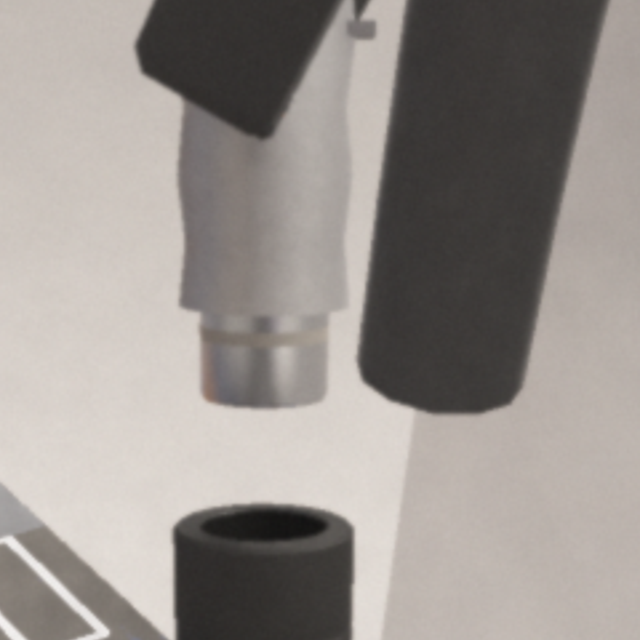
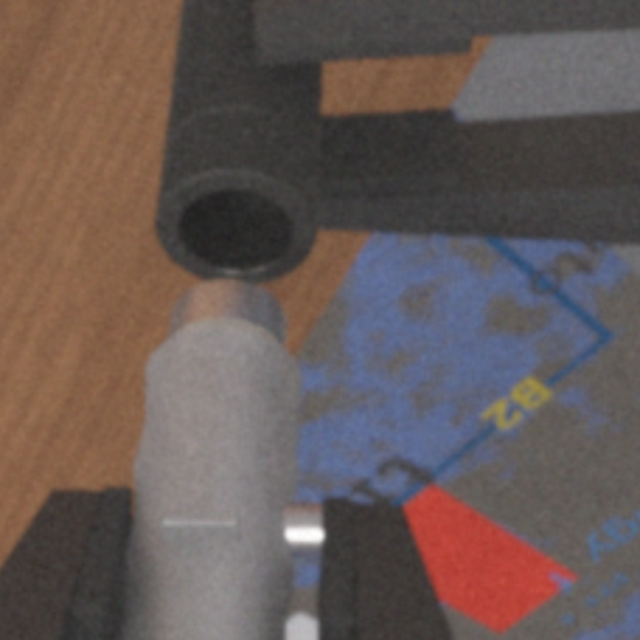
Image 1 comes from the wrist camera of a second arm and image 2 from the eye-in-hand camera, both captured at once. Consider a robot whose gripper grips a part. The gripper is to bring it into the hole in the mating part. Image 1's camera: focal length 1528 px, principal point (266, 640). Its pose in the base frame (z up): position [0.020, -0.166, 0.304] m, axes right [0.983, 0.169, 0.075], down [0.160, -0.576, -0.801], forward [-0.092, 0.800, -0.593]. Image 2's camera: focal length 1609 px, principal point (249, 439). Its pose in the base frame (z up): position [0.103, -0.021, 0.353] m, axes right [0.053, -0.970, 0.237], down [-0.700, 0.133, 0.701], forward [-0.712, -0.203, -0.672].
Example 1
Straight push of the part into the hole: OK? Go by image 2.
Yes. It's lined up and straight, so slide it straight in.
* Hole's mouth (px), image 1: (263, 524)
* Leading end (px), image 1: (264, 397)
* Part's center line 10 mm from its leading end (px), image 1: (264, 276)
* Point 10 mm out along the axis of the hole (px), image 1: (264, 409)
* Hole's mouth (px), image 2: (235, 232)
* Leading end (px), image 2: (228, 317)
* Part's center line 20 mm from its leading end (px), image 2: (215, 491)
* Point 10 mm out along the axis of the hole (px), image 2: (229, 308)
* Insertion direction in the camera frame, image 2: [0.05, -0.79, 0.61]
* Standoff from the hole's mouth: 11.0 mm
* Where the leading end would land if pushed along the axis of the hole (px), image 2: (235, 232)
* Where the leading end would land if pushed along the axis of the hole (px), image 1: (263, 524)
